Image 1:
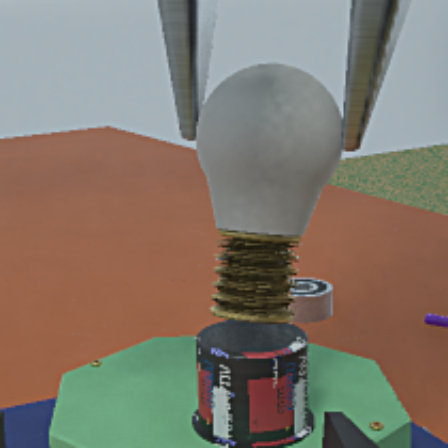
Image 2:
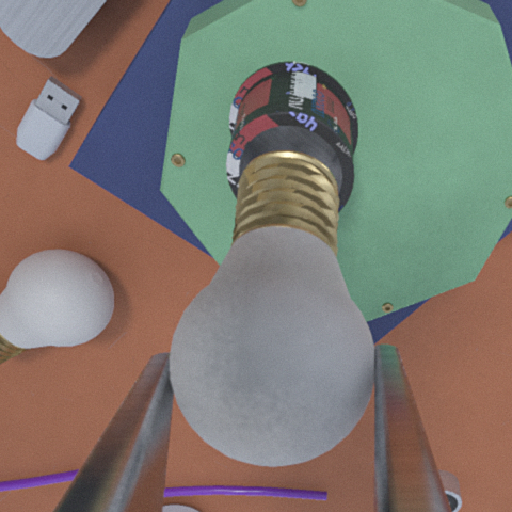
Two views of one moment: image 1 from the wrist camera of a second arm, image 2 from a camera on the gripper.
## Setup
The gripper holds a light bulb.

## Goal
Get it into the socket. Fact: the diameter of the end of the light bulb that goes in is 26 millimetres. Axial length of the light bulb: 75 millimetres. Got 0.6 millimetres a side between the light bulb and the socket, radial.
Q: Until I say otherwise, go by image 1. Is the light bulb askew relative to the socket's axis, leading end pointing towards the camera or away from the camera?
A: towards
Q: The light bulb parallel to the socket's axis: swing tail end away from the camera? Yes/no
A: no
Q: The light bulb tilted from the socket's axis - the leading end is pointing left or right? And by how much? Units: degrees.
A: left, 7°
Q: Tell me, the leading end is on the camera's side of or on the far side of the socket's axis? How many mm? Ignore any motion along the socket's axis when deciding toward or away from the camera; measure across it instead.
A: 0.0 mm
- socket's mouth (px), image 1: [251, 336]
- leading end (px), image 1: [251, 317]
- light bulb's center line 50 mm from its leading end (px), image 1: [267, 151]
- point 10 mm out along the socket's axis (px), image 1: [250, 305]
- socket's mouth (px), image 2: [291, 176]
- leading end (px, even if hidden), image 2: [290, 187]
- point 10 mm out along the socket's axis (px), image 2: [289, 195]
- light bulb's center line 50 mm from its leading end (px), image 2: [276, 350]
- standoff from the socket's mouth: 6.1 mm
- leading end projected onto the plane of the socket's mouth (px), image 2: [290, 176]
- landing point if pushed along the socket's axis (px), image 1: [251, 336]
